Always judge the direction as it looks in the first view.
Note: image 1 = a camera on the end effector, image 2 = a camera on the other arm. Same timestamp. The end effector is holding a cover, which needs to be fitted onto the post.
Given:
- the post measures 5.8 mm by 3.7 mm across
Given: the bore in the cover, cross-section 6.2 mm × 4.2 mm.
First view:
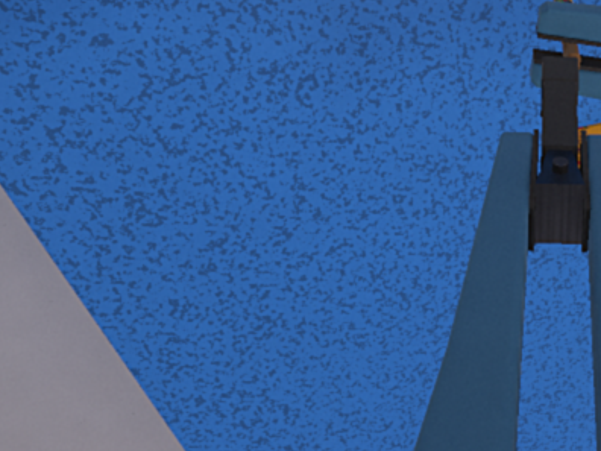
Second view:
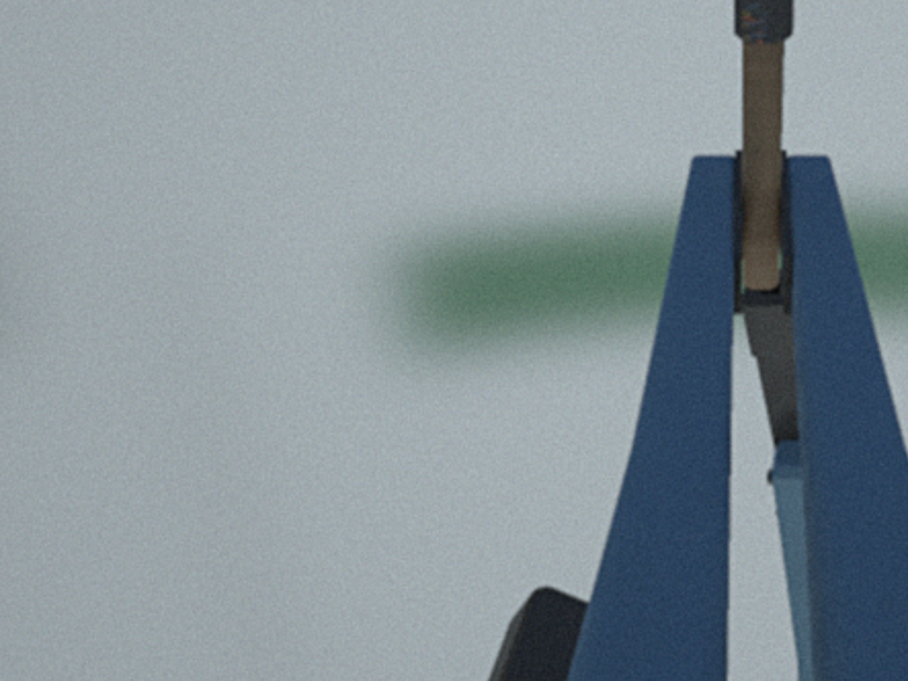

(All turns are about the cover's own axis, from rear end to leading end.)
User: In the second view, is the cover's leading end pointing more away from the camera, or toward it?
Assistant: Toward
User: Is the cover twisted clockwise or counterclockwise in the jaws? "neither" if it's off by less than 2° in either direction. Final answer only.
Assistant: neither
